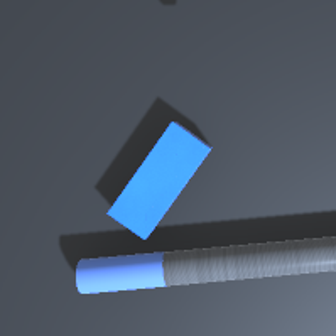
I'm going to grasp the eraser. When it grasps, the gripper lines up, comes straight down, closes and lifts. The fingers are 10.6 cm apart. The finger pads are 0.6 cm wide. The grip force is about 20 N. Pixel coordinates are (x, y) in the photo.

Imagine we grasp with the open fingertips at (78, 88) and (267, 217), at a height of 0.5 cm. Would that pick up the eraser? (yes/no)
yes
